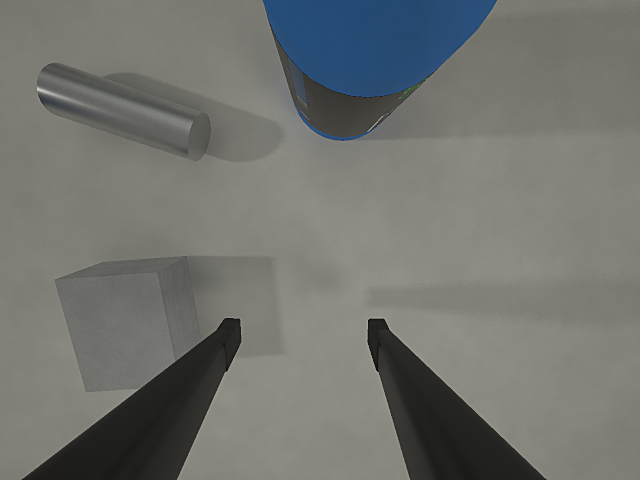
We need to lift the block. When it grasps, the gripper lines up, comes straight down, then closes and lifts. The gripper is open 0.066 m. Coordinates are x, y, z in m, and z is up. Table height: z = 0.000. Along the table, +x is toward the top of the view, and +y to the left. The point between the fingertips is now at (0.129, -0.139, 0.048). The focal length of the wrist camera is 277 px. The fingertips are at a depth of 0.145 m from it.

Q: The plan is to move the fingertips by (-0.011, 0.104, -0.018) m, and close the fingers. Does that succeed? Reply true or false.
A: true

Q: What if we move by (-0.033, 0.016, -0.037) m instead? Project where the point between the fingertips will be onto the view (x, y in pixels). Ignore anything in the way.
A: (283, 347)

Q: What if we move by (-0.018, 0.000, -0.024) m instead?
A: (306, 337)

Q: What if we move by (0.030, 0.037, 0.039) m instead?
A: (196, 311)

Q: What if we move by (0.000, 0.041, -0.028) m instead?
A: (241, 307)

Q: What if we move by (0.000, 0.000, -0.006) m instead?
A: (304, 325)

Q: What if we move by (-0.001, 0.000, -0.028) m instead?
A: (306, 308)
